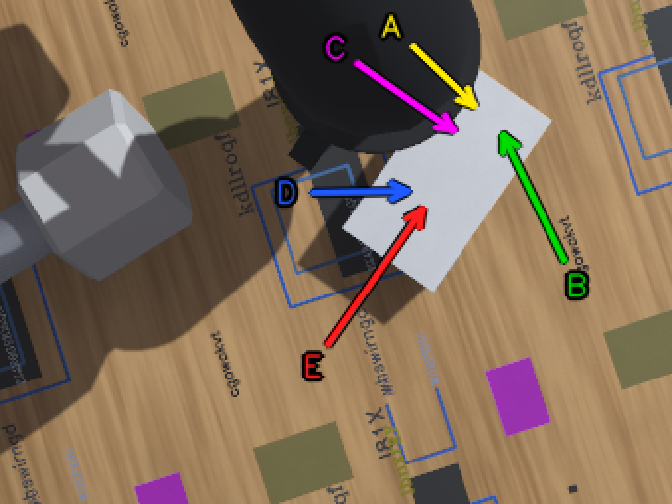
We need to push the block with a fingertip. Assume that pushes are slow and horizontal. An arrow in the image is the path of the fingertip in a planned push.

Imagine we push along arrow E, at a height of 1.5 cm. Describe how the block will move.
It slides along with almost no turn.
